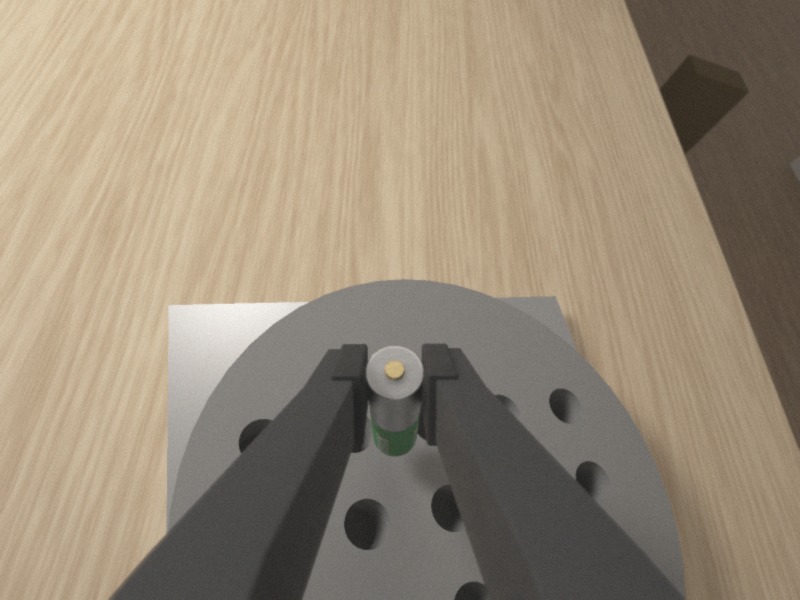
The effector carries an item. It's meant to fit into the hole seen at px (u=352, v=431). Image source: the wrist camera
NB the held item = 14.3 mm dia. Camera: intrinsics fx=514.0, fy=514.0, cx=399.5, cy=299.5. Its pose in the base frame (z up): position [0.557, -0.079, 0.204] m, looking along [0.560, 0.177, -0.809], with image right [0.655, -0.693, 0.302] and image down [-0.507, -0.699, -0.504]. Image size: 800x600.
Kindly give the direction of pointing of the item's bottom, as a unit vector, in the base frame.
[0.20, -0.22, -0.96]
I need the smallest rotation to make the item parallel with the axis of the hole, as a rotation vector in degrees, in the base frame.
[13, 12, 0]
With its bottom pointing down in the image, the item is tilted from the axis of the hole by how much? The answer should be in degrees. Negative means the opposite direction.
0.2
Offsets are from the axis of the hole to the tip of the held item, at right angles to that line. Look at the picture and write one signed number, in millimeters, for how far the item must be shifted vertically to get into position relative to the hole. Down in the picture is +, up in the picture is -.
-4.2 mm
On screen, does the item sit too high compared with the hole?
No
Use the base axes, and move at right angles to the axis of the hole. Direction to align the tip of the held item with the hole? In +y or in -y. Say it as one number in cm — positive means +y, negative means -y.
1.11
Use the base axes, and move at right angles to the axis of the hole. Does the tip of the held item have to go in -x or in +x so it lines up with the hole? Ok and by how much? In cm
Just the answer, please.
-x, 0.47 cm
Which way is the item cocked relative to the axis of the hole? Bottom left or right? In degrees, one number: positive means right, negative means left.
17.2
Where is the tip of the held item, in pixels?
(395,434)
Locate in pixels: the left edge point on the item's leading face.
(373,434)
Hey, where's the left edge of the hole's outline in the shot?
(330,428)
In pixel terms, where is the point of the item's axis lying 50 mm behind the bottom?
(394,371)
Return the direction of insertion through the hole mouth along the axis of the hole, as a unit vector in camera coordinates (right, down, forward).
[-0.30, 0.50, 0.81]
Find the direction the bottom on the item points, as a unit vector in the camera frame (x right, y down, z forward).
[-0.01, 0.53, 0.85]
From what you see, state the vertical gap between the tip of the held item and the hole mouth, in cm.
1.33 cm
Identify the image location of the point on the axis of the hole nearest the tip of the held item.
(361,418)
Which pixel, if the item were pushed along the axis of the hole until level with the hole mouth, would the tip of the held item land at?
(383,446)
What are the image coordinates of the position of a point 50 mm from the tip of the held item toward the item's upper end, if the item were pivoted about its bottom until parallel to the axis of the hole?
(454,375)
